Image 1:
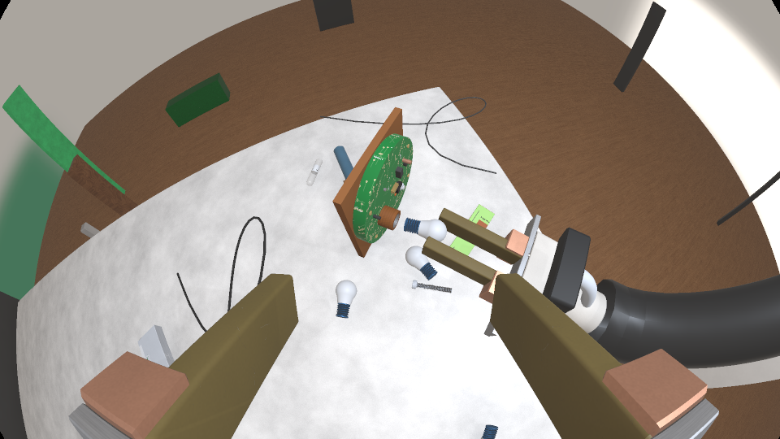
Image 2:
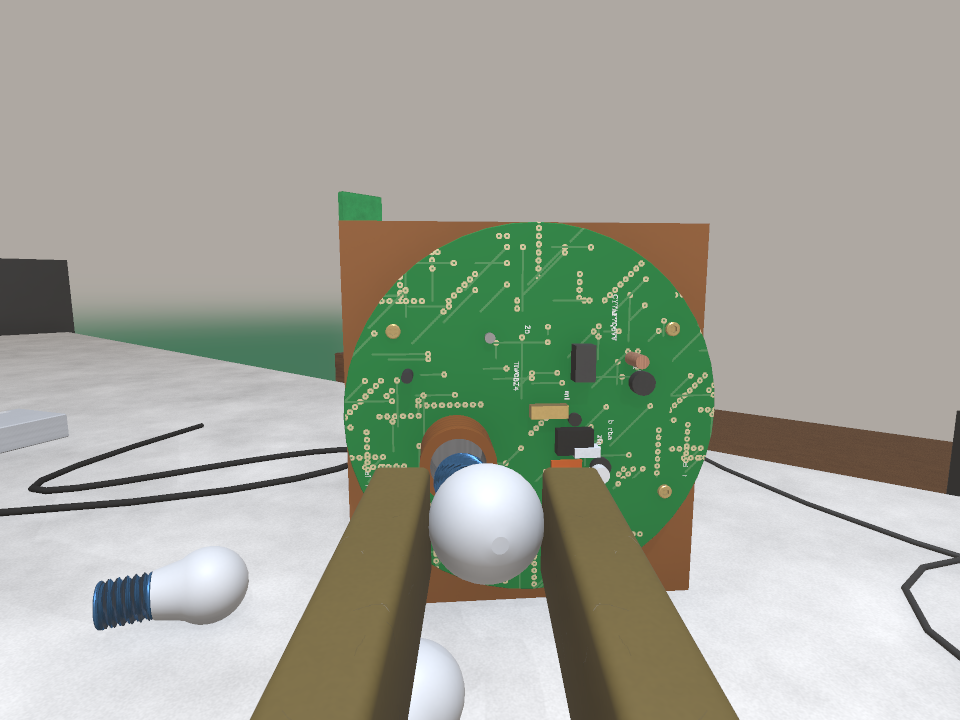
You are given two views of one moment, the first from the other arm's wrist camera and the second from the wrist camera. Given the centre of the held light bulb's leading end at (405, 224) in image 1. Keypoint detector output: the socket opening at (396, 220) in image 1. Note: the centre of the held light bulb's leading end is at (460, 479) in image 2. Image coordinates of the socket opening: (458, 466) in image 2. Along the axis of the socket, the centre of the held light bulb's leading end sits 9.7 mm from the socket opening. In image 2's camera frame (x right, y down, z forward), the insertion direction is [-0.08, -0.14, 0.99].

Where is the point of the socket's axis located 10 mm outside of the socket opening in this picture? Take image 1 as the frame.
(405, 224)
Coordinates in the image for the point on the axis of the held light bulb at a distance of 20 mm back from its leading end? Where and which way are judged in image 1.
(425, 229)
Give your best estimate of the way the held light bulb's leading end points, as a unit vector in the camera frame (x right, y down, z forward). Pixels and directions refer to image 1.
[-0.95, -0.23, 0.23]
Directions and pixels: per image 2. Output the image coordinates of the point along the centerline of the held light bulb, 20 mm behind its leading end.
(477, 507)
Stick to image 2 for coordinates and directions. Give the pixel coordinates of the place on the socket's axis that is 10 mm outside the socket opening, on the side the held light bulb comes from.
(460, 479)
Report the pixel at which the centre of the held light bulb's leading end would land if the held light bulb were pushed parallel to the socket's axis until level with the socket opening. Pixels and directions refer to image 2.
(458, 466)
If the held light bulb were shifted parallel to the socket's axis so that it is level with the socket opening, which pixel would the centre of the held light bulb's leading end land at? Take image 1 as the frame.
(396, 220)
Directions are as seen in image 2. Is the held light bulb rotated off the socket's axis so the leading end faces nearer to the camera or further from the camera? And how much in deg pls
2° further
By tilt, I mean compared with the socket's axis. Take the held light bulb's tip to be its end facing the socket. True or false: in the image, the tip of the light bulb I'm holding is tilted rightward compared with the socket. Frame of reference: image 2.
False
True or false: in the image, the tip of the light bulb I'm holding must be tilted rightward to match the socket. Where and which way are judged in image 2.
True
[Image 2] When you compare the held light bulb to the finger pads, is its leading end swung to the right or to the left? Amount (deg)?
12° left
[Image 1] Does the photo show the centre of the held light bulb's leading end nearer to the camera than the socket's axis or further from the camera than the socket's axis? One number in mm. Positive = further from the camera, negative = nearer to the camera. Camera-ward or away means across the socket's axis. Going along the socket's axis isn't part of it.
0.0
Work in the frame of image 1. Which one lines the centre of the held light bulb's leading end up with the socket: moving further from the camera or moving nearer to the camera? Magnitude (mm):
0.0 mm
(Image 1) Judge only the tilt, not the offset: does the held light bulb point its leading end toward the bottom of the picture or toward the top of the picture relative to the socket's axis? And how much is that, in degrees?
8° down
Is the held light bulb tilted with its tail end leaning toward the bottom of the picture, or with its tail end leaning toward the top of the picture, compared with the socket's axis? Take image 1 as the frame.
Up
